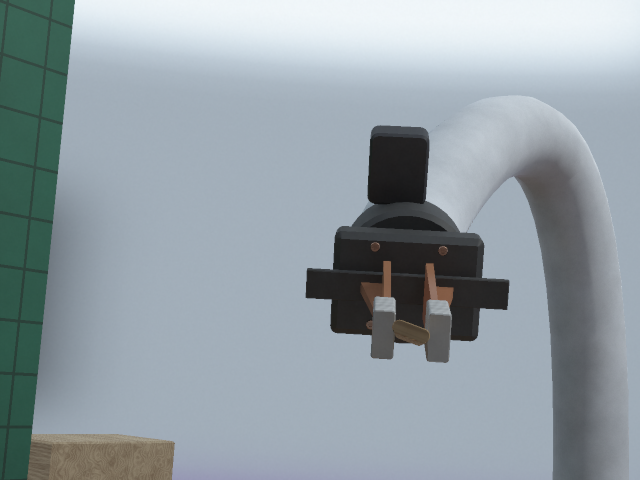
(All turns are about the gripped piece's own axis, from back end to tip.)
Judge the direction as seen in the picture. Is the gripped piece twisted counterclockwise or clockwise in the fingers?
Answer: Clockwise

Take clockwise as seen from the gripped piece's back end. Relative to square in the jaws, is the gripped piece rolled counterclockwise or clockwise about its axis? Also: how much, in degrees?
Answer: Counterclockwise, 17 deg
